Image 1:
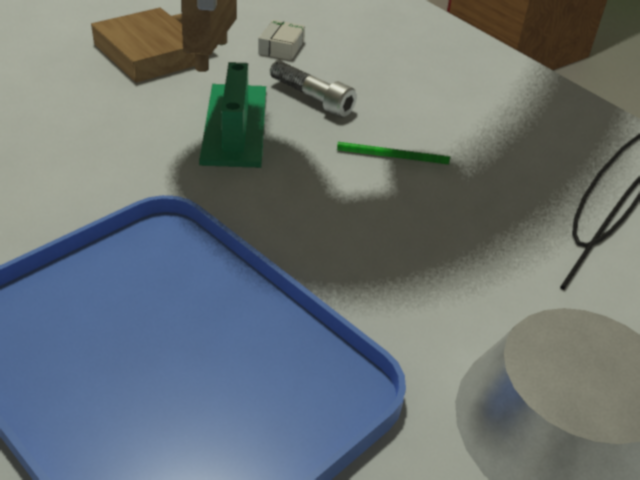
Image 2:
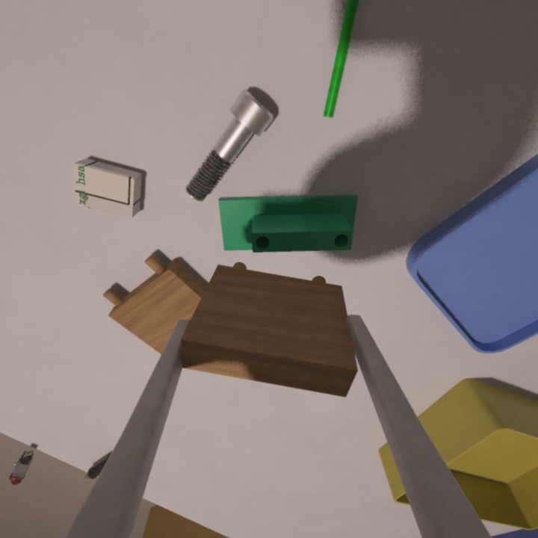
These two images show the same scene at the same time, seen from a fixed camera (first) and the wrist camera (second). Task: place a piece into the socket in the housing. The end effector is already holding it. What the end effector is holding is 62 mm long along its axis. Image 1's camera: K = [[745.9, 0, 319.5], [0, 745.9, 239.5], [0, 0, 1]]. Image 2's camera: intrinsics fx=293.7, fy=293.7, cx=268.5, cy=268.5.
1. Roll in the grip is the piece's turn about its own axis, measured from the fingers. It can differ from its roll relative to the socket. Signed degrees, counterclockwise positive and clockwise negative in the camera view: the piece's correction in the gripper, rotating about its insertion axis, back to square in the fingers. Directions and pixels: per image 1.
9°
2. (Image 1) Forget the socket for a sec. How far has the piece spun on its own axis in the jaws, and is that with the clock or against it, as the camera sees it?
9 degrees with the clock
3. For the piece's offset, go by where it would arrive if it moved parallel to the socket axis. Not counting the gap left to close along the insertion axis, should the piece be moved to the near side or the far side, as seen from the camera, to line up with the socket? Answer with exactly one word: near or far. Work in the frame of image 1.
near
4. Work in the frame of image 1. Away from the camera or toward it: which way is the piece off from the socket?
away
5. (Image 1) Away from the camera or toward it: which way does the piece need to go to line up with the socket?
toward
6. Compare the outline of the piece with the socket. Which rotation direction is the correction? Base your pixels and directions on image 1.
Counterclockwise
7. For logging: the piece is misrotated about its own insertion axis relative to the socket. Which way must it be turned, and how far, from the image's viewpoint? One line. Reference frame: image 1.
counterclockwise 9 degrees
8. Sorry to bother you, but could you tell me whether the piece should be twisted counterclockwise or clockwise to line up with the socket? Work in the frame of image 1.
Counterclockwise
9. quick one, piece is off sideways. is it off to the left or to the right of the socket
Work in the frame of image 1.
to the left
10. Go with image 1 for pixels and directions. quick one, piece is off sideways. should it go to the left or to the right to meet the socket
to the right
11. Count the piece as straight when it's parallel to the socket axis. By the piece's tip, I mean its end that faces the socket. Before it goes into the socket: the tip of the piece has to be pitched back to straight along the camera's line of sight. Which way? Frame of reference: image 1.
Away from the lens
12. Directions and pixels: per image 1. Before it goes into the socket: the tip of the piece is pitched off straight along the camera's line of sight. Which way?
Toward the lens
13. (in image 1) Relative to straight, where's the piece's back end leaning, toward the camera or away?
It's leaning away from the camera.
